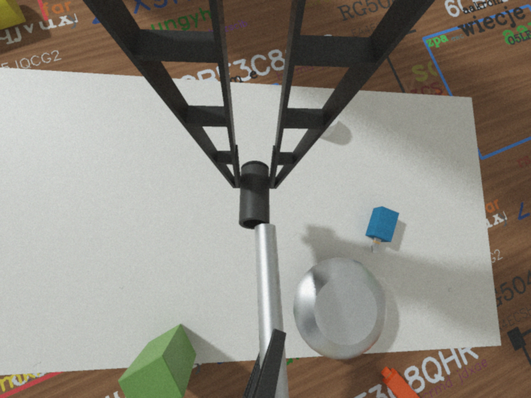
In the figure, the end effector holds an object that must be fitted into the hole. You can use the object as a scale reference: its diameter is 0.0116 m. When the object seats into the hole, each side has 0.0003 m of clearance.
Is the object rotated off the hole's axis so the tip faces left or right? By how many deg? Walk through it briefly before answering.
Tip at [265, 227]
50 mm back along its center line: [271, 328]
If it were straight, that would be at [265, 328]
The difference has a component of 5.4 px right
At about 2.16 px/mm, that's 5.4 / 2.16 = 2.5 mm
Its rear end leans asin(2.5 / 50) = 3° that way, so its tip points left
Final answer: Left, 3 deg

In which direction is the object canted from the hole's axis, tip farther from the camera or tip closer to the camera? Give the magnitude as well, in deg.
0 deg

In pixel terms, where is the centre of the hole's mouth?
[254, 224]

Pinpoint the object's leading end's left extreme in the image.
[254, 227]

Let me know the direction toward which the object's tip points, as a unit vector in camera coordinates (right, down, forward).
[-0.06, -0.89, 0.45]

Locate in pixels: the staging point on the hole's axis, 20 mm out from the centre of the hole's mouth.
[253, 261]

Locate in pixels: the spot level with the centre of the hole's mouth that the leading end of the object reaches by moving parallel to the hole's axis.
[265, 226]
